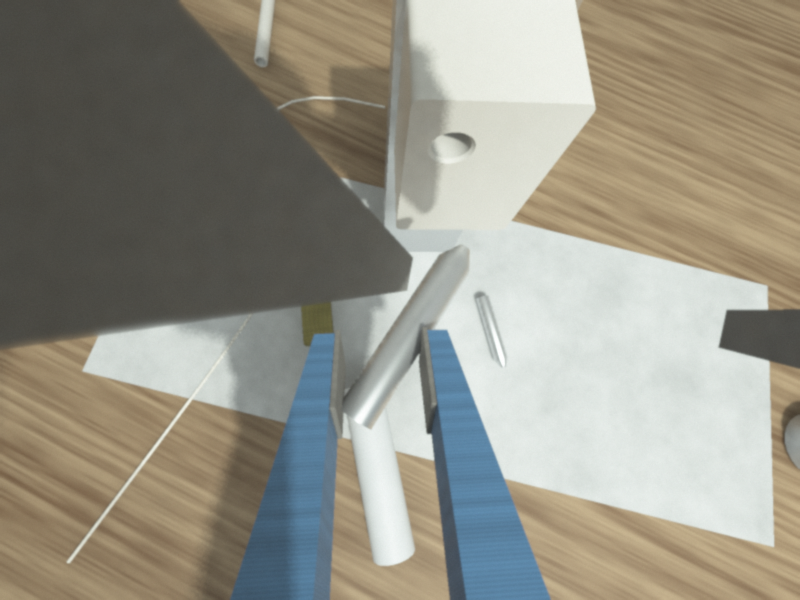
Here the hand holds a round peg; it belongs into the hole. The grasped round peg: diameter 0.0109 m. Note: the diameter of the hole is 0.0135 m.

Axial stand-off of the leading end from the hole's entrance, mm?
35.6 mm
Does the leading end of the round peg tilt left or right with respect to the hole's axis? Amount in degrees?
right, 33.0°
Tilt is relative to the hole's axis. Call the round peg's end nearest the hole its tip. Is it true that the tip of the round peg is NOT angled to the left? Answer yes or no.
yes
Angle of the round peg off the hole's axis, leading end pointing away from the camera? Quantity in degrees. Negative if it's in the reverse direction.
+9.9
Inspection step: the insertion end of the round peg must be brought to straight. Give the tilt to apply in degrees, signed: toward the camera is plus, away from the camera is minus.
9.9°
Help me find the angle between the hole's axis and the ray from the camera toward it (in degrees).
53.7°
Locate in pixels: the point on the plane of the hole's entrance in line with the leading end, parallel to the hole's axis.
(456, 148)
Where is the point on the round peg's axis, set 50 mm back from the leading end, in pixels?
(372, 389)
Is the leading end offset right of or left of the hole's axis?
right
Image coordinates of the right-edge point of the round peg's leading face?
(469, 251)
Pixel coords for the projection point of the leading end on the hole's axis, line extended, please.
(458, 249)
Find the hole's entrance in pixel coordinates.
(451, 148)
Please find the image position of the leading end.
(464, 248)
